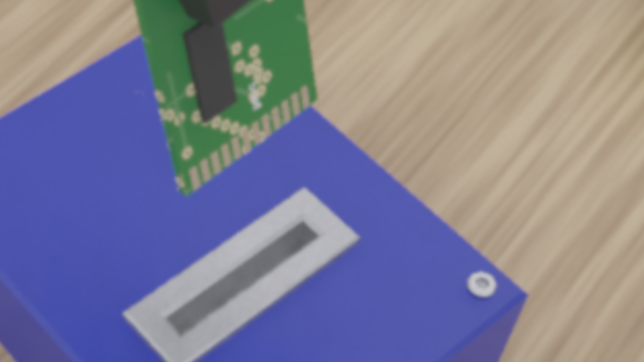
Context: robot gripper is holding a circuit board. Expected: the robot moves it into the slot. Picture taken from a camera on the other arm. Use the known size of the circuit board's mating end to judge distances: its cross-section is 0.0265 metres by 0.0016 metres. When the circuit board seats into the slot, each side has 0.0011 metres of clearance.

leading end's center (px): [250, 145]
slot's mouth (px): [244, 272]
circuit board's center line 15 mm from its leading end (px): [234, 58]
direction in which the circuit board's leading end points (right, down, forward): [0.17, 0.74, 0.65]
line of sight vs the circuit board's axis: 52.6°
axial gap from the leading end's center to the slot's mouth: 25.6 mm
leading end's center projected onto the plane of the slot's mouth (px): [241, 246]
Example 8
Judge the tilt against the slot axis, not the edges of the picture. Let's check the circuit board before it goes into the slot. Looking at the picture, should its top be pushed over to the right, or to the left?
Right
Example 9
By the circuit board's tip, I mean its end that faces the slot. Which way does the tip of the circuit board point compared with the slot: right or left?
Right
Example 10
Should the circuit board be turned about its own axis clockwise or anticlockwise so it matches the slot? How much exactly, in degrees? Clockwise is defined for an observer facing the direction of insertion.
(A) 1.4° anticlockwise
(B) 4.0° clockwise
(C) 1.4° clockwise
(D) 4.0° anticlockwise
B
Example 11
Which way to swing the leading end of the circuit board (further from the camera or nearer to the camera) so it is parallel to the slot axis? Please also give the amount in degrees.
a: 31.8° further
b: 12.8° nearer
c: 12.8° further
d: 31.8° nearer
c
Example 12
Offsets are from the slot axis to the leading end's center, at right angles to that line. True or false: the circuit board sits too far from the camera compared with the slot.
True
